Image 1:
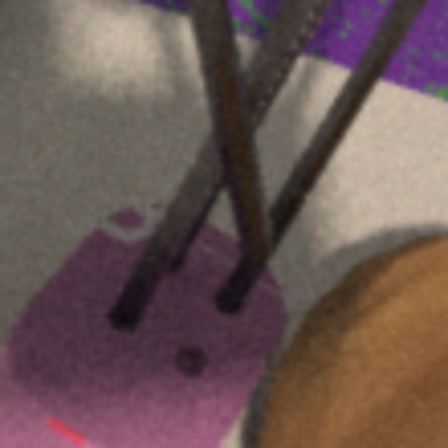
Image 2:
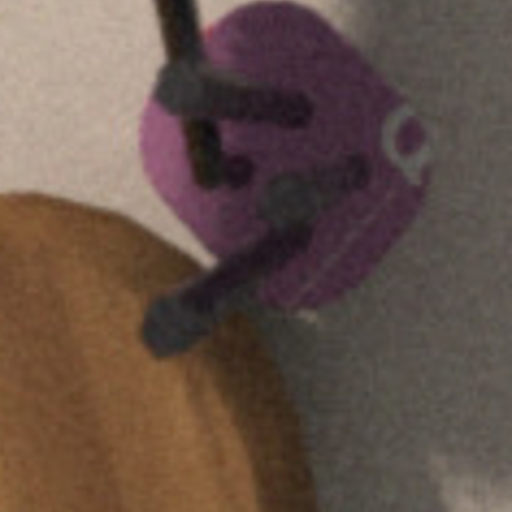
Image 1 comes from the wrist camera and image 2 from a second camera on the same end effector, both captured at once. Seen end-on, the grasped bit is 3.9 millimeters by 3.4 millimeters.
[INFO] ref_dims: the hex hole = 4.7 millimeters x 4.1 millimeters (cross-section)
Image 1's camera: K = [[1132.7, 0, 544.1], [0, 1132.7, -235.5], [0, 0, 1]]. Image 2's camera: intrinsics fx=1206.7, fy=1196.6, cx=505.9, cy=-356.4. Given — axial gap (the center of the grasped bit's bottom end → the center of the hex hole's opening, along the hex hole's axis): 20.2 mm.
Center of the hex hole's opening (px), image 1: (190, 360)
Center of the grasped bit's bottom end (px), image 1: (258, 249)
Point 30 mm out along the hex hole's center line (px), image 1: (291, 192)
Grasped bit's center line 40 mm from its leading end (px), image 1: (212, 24)
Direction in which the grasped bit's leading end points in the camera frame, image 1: [-0.04, 0.80, 0.60]
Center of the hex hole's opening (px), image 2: (237, 171)
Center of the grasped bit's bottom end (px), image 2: (210, 176)
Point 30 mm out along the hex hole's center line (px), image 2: (195, 178)
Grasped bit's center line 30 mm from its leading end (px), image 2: (177, 8)
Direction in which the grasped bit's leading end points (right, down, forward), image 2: [-0.04, 0.80, 0.60]
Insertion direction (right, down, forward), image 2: [-0.06, 0.38, 0.92]
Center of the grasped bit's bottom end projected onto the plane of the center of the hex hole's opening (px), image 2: (237, 172)
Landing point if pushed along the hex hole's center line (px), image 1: (191, 360)
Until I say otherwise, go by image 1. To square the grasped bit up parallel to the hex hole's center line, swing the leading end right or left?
Left
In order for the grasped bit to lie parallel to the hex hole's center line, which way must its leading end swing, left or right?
Left
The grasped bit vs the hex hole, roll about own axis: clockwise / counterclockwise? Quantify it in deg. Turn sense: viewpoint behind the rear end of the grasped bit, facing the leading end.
Hard to tell from this view: probably between 7 degrees clockwise and 25 degrees counterclockwise. I'd look again from closer, or from another side.
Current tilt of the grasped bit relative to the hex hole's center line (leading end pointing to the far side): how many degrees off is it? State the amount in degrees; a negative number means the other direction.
22
